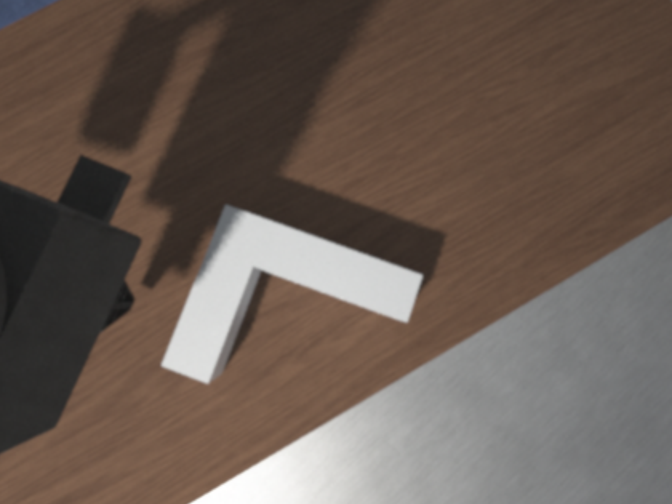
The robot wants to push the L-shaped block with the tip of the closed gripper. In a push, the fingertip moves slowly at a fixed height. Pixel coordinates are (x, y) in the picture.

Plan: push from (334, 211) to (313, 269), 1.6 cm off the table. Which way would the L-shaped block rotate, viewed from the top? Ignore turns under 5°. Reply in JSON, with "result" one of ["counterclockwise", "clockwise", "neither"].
{"result": "clockwise"}
